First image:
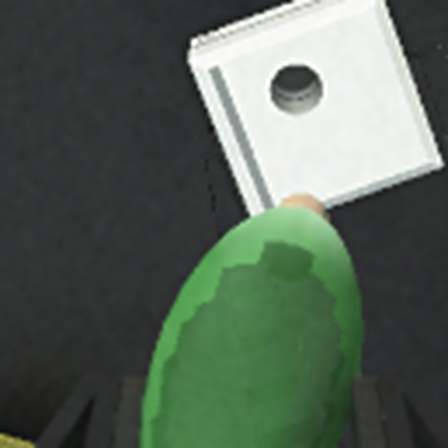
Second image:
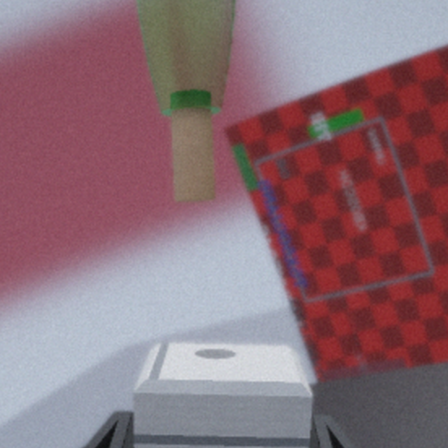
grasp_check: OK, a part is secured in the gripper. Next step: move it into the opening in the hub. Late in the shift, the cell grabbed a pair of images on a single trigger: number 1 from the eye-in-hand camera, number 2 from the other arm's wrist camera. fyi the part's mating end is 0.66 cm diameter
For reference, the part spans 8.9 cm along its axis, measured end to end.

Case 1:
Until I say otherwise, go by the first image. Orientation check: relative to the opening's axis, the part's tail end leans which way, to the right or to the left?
left
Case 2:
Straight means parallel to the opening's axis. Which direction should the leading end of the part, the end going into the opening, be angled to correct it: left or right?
left
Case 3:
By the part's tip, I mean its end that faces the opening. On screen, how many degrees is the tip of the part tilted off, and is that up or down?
5°, down
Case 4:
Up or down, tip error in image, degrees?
Down 5°
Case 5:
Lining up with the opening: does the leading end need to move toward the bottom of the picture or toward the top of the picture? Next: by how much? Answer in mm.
up, 10 mm
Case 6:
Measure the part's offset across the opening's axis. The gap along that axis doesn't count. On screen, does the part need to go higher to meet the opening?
Yes
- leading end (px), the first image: [301, 217]
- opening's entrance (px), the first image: [296, 89]
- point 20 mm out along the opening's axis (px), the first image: [301, 125]
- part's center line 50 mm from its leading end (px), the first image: [264, 340]
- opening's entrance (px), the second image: [215, 353]
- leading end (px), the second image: [195, 200]
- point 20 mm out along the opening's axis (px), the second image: [217, 243]
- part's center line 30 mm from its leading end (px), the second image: [187, 24]
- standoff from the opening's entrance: 28 mm
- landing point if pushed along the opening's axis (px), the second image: [193, 366]
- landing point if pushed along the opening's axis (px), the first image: [294, 156]
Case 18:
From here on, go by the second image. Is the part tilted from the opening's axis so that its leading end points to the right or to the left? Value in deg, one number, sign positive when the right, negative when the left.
4
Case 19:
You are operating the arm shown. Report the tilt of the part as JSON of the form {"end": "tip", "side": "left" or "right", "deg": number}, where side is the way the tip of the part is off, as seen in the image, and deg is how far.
{"end": "tip", "side": "right", "deg": 4}
